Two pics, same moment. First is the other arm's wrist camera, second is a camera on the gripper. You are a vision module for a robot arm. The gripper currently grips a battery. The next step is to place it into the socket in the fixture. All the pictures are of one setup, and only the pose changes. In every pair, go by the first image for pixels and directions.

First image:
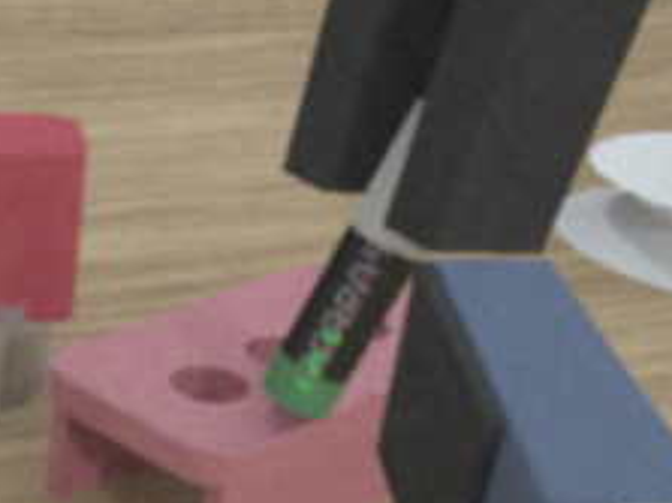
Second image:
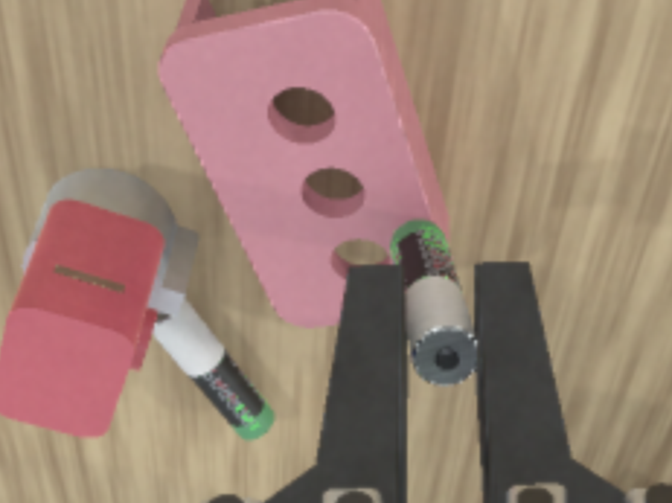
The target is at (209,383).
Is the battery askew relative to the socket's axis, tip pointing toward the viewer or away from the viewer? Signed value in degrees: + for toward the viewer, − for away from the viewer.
6

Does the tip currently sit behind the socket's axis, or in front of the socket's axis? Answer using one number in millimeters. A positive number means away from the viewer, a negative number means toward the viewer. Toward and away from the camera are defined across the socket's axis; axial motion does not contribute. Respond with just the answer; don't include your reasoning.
-4.5

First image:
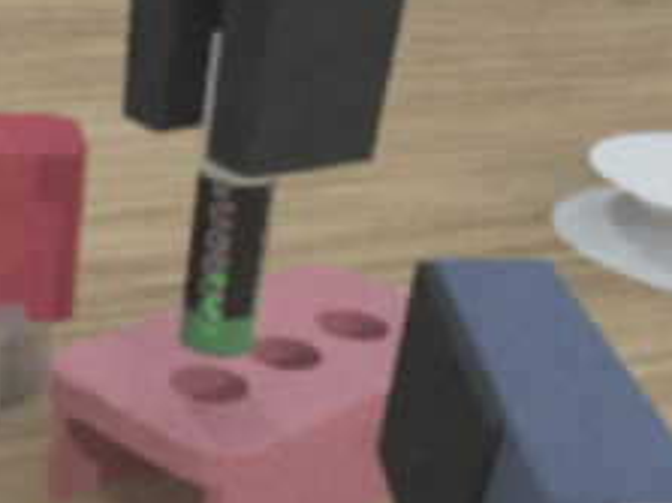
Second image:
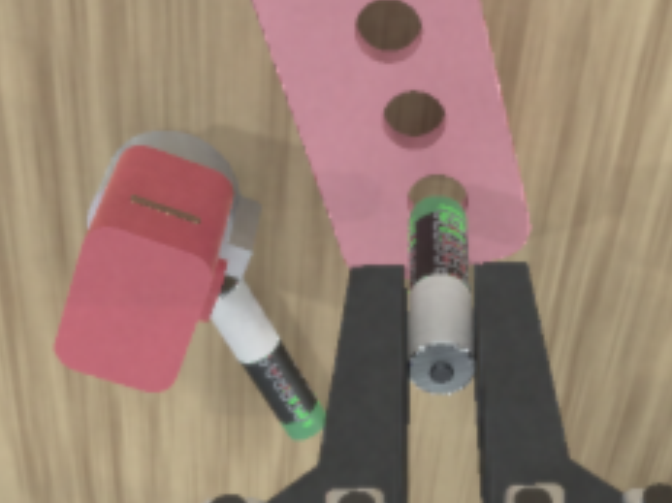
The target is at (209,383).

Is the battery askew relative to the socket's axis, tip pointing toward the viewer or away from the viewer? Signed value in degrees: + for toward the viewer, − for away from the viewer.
0

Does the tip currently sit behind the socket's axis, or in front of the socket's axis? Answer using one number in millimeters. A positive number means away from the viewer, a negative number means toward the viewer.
0.0
